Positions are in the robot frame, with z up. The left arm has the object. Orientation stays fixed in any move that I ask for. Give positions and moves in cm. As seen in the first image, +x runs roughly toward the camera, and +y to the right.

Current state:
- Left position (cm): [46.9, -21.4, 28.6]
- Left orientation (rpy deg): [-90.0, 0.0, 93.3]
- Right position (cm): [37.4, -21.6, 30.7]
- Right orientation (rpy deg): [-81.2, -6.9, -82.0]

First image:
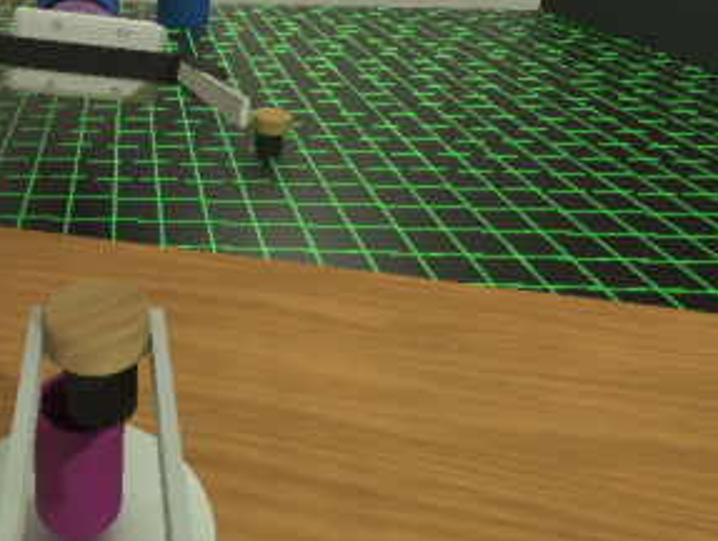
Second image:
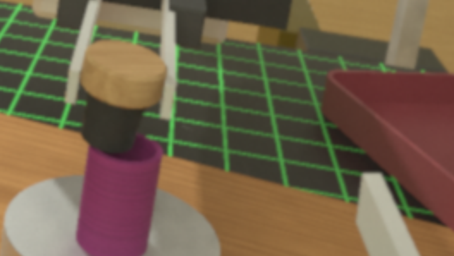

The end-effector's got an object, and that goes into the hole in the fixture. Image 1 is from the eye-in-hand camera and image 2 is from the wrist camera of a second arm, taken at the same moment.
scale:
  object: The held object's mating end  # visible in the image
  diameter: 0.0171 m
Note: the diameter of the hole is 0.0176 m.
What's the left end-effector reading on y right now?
-21.4 cm
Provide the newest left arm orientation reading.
[-90.0, 0.0, 93.3]
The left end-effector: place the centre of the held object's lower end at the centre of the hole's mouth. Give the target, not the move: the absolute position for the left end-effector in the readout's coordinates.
[46.8, -22.0, 28.5]
